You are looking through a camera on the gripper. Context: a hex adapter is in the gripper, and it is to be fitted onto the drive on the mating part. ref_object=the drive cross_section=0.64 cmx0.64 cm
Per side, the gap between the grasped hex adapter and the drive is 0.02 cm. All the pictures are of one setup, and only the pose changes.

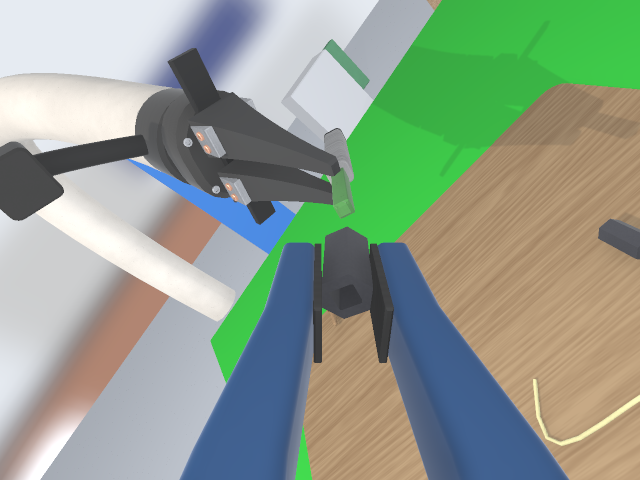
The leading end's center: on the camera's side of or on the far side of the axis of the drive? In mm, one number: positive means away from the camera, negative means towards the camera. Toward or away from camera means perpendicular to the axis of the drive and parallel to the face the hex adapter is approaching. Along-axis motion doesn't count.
1
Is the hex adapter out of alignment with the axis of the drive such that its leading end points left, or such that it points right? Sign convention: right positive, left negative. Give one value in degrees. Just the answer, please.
3
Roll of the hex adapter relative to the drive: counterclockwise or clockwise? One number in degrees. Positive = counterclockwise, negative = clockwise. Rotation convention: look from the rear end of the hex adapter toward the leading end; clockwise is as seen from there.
-1
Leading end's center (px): (345, 246)
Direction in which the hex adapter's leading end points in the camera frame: [0.05, -0.52, 0.85]

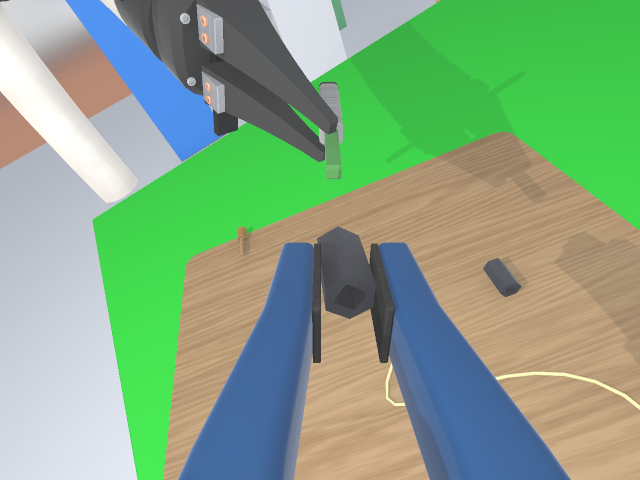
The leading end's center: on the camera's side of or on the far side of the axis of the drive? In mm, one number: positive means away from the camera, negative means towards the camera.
2
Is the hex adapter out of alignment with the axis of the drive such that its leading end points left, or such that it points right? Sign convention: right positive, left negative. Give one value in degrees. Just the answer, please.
-6
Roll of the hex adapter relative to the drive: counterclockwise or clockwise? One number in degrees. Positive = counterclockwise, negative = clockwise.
-30
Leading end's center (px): (337, 246)
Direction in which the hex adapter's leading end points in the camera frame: [-0.09, -0.53, 0.85]
